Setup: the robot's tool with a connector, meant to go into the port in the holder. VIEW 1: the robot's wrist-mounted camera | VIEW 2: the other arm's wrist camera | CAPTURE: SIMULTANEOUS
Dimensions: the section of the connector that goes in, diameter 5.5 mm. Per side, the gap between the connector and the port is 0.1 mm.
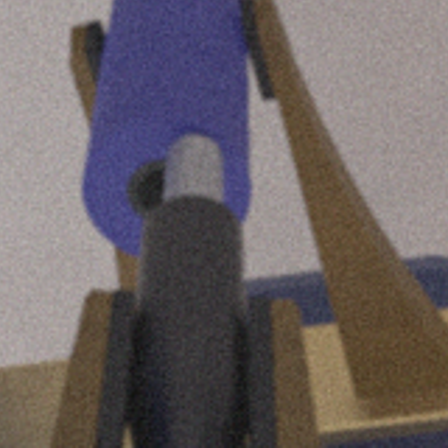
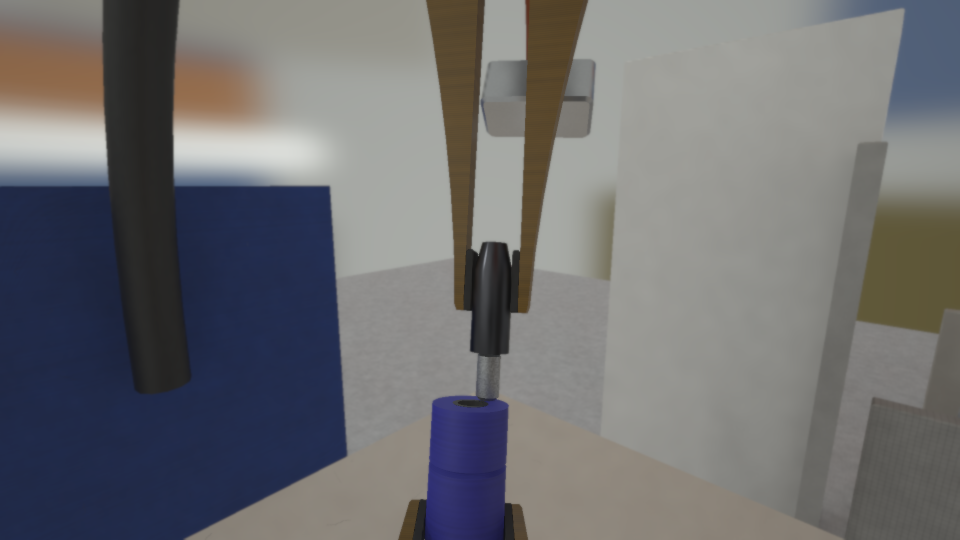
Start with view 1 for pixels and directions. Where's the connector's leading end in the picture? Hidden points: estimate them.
x=194, y=152
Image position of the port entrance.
x=166, y=192
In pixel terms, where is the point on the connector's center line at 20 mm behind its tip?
x=190, y=317
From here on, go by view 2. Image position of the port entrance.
x=470, y=403
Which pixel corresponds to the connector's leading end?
x=487, y=399
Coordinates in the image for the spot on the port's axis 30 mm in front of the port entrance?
x=477, y=270
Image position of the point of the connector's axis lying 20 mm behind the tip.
x=491, y=313
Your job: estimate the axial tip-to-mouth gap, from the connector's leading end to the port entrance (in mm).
0.2
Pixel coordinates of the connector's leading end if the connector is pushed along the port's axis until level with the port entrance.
x=487, y=400
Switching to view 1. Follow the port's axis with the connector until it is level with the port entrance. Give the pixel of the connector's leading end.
x=194, y=151
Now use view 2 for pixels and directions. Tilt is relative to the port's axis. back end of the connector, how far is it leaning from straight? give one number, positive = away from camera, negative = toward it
-2°
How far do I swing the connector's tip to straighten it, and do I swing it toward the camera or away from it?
2°, toward the camera
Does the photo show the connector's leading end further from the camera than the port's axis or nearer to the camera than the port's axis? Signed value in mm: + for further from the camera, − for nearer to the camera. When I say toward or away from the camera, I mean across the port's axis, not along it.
4.4
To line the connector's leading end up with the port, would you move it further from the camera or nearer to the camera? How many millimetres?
4.4 mm nearer
